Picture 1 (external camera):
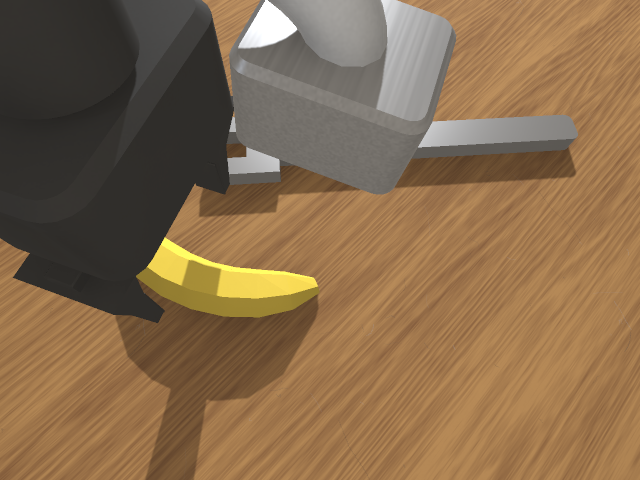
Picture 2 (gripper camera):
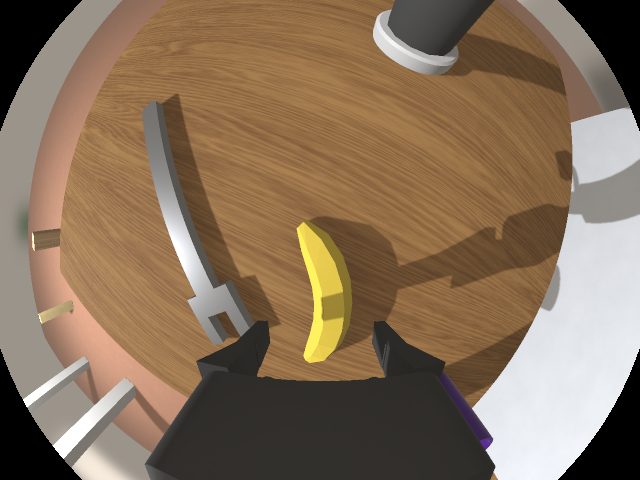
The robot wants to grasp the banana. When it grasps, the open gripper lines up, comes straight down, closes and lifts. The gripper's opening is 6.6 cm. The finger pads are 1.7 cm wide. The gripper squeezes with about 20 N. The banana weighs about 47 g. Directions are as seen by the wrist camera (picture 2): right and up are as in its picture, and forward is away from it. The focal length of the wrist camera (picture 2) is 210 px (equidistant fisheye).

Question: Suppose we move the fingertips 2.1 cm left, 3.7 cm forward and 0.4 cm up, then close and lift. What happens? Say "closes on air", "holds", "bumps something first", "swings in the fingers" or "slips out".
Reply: bumps something first

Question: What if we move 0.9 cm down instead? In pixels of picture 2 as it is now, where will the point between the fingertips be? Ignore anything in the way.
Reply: (321, 345)
